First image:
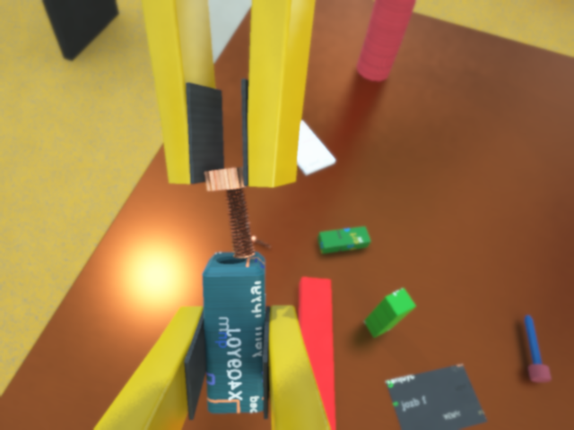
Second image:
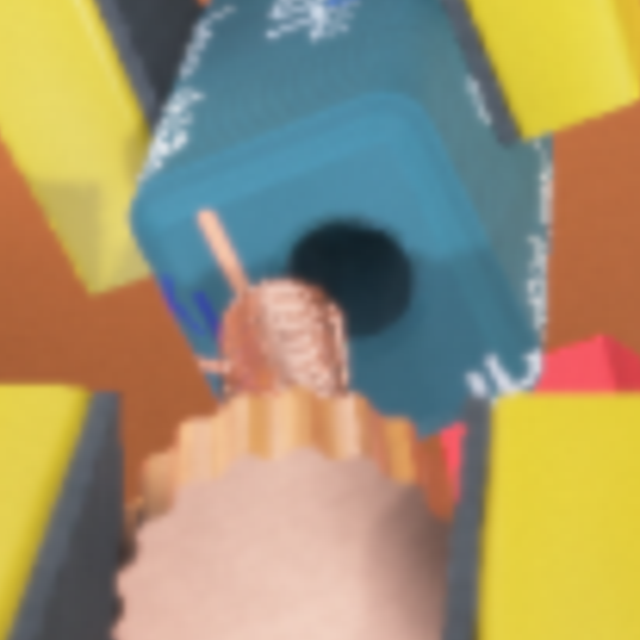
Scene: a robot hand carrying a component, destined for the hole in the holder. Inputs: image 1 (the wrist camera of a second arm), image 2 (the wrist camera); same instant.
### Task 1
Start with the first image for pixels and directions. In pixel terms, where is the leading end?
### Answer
(244, 255)
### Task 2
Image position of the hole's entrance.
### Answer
(230, 260)
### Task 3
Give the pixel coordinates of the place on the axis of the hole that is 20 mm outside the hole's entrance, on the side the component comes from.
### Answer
(229, 204)
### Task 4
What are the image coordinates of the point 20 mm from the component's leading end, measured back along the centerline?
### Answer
(236, 200)
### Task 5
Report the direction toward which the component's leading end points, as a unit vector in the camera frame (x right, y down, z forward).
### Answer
[0.13, 0.98, 0.13]
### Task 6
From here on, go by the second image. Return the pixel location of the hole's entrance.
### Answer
(347, 288)
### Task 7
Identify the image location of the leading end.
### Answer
(281, 331)
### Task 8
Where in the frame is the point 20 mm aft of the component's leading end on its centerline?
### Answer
(290, 494)
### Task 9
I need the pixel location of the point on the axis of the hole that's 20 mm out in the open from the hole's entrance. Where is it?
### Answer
(316, 447)
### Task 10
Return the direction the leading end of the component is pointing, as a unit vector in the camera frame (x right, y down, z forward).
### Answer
[-0.13, -0.29, 0.95]
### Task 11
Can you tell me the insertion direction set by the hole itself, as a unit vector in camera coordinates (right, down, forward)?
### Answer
[0.01, -0.30, 0.95]
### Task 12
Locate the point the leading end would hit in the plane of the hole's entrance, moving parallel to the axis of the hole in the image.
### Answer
(283, 322)
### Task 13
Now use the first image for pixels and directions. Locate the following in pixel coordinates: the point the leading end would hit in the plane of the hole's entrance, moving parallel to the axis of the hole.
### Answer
(244, 259)
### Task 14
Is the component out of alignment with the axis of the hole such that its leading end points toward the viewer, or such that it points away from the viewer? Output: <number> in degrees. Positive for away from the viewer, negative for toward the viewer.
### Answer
-3
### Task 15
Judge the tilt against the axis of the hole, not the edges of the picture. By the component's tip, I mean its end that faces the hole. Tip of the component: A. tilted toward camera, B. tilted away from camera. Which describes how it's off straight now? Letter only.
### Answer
A
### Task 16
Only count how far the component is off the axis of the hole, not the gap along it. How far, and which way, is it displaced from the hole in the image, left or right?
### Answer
4.8 mm right
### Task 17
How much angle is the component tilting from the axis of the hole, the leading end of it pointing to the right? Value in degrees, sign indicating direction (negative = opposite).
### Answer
7
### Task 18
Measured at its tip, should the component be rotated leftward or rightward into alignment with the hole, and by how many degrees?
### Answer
Leftward, 7°
